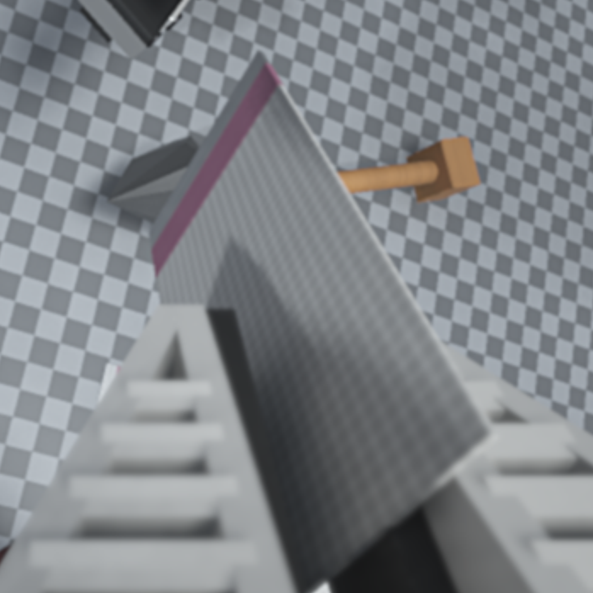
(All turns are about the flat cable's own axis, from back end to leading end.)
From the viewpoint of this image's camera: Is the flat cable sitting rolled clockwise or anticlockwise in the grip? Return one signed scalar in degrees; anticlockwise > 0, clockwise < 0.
-25

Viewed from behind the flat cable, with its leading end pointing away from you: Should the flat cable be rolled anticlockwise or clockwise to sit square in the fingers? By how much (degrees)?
25° anticlockwise

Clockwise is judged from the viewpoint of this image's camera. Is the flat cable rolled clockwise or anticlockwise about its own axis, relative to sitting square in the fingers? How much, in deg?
25° clockwise
